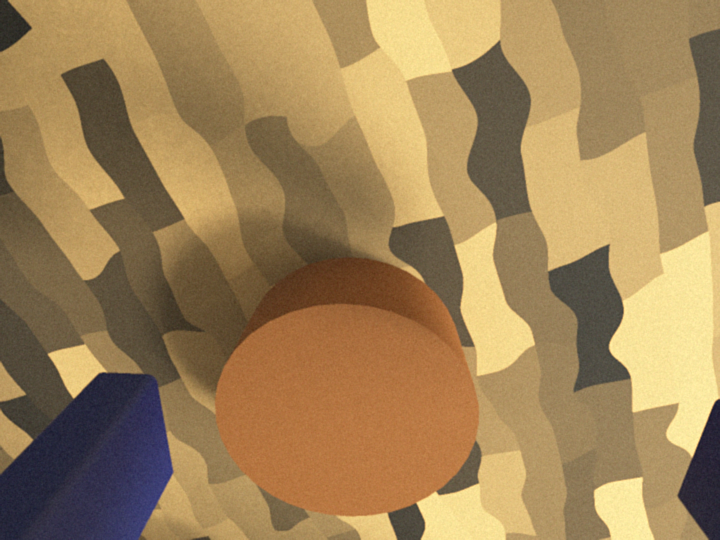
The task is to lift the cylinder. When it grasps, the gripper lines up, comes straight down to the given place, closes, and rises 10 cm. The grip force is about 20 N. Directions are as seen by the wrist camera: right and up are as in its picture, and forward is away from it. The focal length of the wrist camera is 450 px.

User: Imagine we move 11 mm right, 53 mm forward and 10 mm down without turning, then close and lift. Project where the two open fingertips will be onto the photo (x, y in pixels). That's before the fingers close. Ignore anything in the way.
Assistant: [286, 396] and [593, 409]

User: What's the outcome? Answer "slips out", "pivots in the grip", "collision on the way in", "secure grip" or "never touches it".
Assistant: collision on the way in
